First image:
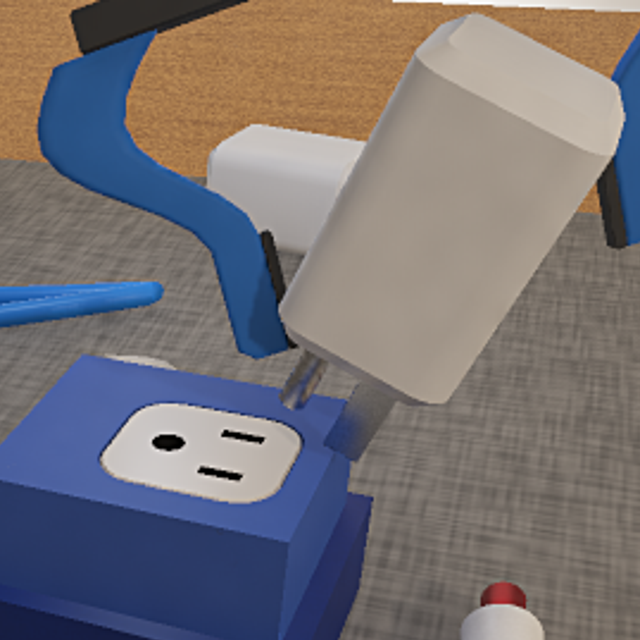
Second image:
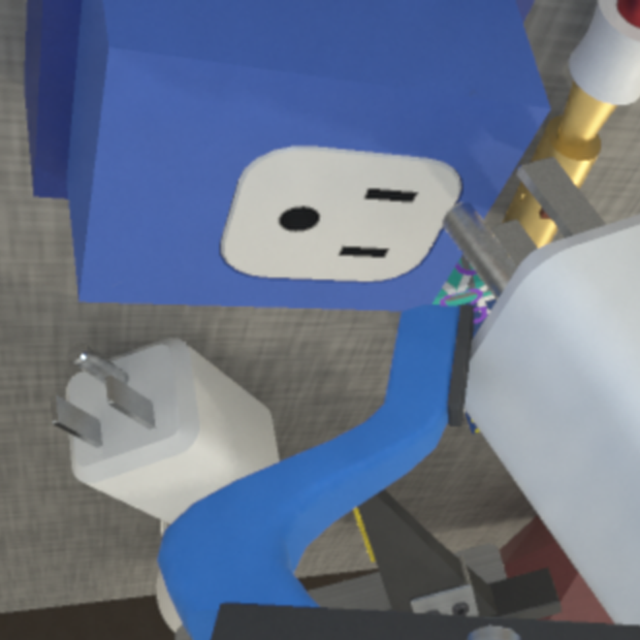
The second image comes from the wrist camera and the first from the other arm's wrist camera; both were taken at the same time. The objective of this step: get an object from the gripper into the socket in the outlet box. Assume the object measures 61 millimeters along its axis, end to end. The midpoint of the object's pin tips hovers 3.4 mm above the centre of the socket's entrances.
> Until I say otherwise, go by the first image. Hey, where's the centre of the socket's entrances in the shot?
(201, 449)
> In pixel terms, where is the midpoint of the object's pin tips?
(321, 420)
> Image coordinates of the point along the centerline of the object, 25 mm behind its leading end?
(398, 292)
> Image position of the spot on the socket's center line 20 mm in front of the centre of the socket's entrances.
(208, 337)
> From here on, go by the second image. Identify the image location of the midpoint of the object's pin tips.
(487, 203)
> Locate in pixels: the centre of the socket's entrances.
(341, 222)
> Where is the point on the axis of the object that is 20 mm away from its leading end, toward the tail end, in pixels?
(572, 316)
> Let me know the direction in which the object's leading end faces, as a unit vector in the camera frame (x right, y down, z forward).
[-0.57, -0.80, 0.20]
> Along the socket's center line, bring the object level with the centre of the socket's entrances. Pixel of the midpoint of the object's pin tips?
(482, 183)
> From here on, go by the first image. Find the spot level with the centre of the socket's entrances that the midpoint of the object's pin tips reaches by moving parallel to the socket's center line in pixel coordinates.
(319, 438)
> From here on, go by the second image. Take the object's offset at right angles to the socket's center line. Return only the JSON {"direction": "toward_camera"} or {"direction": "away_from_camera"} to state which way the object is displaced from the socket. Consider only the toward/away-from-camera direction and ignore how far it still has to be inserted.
{"direction": "toward_camera"}
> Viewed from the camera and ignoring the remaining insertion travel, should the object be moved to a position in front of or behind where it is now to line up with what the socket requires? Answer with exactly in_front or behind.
behind
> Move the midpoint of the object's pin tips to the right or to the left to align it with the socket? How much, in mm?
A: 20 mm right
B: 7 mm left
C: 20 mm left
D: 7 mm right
C
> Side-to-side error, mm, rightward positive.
20 mm
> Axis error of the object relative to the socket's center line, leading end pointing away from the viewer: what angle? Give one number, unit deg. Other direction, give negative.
-7.8
